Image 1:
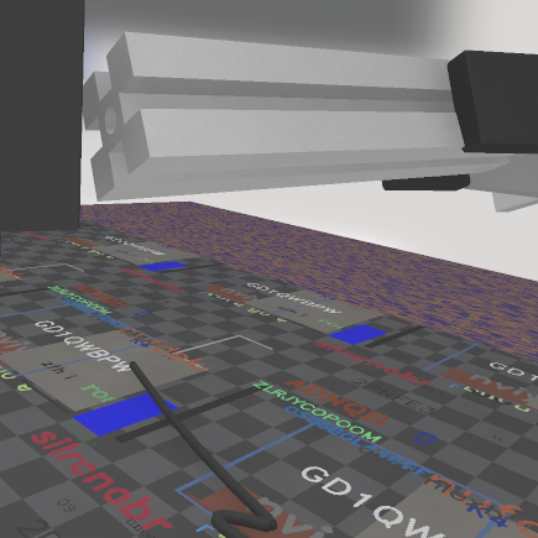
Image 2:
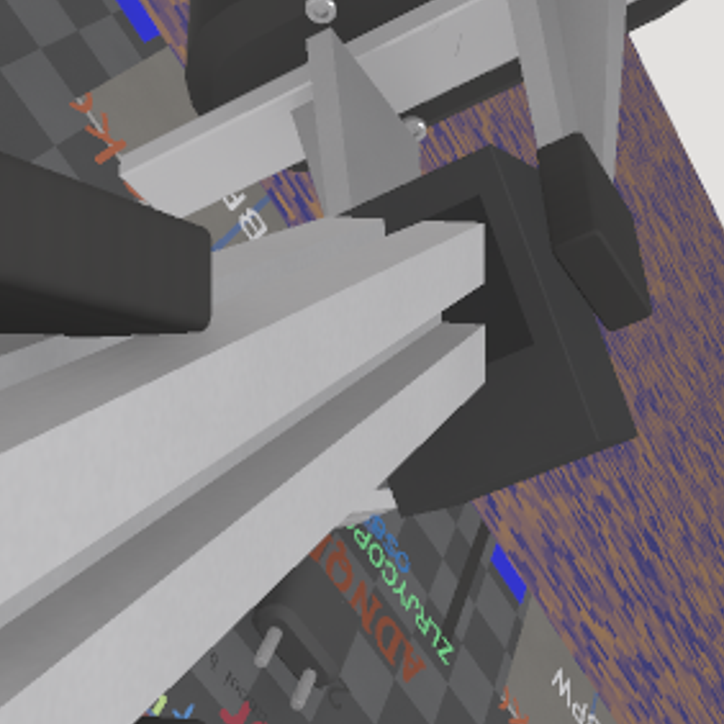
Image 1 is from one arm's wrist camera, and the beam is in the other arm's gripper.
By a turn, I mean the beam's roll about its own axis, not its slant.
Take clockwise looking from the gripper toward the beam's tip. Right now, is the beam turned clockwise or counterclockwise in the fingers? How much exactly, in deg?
Clockwise, 3.8°

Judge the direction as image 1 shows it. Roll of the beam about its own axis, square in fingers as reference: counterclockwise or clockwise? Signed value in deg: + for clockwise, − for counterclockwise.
-3.8

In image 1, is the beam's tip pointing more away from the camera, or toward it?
Toward

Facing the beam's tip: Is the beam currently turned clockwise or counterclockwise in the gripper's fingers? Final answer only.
Counterclockwise

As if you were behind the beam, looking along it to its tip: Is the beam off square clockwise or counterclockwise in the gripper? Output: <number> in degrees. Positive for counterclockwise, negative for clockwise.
-3.8
